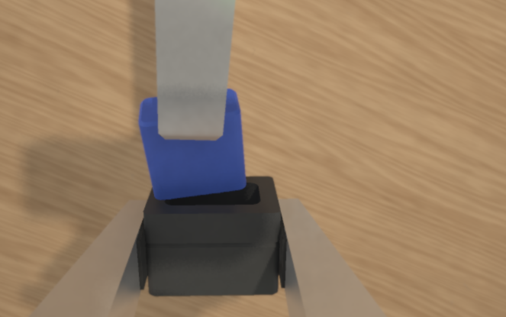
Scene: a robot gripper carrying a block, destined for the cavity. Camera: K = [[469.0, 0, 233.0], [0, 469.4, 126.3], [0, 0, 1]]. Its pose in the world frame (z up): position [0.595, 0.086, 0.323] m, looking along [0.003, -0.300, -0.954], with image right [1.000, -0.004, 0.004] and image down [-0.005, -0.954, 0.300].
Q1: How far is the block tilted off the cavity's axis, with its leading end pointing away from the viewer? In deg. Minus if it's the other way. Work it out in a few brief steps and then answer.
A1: If it were straight, the block would be seen about 67° from end-on
It's seen about 51° from end-on
Its rear end leans 67 - 51 = 16° toward the viewer, so its leading end points away from the viewer
So: +16
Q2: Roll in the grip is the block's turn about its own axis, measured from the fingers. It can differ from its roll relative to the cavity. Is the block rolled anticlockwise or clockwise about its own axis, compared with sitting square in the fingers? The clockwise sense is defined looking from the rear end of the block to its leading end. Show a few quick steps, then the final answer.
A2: Across its leading end, its midline runs from (157, 186) to (241, 175)
Square in the fingers, that would run from (157, 187) to (241, 174)
So it's rolled about 2° clockwise
So: clockwise
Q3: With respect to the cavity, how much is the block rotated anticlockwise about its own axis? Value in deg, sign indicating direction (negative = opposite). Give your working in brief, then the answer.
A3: Across its leading end, its midline runs from (157, 186) to (241, 175)
Matched to the cavity, that would run from (158, 184) to (241, 177)
So it's rolled about 5° anticlockwise
So: +5
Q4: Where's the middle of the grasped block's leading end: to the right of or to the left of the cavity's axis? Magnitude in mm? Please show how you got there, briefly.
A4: Leading end at (199, 180), cavity at (213, 193)
Gap along the axis ≈ 2.9 mm
Pushed straight in, it lands at (200, 190)
Its miss has a component of 12.9 px to the left
Scale that way ≈ 3.4 px/mm
Offset = 12.9 / 3.4 = 3.8 mm
So: left, 3.8 mm
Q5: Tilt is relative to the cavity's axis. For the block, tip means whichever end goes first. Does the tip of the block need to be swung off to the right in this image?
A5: No.
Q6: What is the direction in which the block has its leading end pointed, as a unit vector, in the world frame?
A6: [0.07, -0.96, -0.27]
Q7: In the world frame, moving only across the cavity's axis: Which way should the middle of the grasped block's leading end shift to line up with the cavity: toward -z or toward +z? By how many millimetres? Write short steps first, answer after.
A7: Move to the right ≈ 3.8 mm, along [1.00, 0.00, -0.06]
Move away from the viewer ≈ -2.6 mm, along [-0.06, -0.01, -1.00]
z: 3.8 × -0.06 + -2.6 × -1.0 = 2.4 mm
So: +z, 2.4 mm
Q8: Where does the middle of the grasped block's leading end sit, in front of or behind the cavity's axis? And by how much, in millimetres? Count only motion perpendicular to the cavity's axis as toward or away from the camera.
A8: behind, 2.6 mm
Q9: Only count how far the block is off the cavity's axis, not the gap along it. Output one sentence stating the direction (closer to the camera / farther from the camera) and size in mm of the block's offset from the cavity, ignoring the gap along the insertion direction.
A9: The block is 2.6 mm farther from the camera.
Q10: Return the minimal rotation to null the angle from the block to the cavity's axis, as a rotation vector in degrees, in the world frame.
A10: [-16, 0, -4]
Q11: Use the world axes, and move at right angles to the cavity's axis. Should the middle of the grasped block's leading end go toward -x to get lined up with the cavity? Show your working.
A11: Move to the right ≈ 3.8 mm, along [1.00, 0.00, -0.06]
Move away from the viewer ≈ -2.6 mm, along [-0.06, -0.01, -1.00]
x: 3.8 × 1.0 + -2.6 × -0.06 = 4.0 mm
So: no
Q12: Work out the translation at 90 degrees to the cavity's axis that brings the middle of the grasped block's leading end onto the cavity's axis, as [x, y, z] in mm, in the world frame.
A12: [3.9, 0.0, 2.4]
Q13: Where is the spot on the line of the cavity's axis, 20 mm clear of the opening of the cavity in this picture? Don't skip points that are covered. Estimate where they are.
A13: (211, 128)
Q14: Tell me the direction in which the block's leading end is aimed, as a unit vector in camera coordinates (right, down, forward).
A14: [0.07, 0.84, 0.54]
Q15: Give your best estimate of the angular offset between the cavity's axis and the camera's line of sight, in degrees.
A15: 65°
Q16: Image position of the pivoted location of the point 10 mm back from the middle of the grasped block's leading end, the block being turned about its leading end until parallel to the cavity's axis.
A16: (199, 149)
